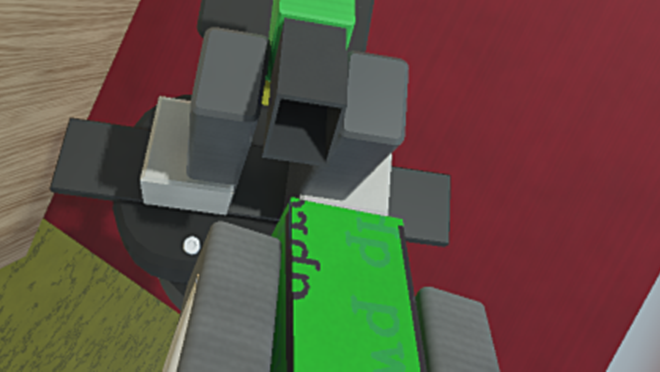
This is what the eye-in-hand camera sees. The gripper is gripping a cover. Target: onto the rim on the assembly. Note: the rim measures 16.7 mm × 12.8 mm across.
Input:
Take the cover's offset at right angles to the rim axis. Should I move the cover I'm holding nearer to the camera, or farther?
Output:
I should move it farther.
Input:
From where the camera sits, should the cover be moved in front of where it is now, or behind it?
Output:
behind
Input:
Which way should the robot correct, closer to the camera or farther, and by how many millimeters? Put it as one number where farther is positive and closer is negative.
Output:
+4.1 mm
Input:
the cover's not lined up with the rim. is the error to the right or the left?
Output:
to the right
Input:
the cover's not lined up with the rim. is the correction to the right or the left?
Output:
to the left
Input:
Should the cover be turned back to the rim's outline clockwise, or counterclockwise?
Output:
counterclockwise
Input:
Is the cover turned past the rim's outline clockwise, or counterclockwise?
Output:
clockwise
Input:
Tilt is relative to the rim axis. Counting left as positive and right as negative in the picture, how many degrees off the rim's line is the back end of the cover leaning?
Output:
-4°
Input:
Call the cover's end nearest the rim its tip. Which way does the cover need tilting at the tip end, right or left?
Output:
Right
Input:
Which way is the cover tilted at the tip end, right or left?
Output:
Left
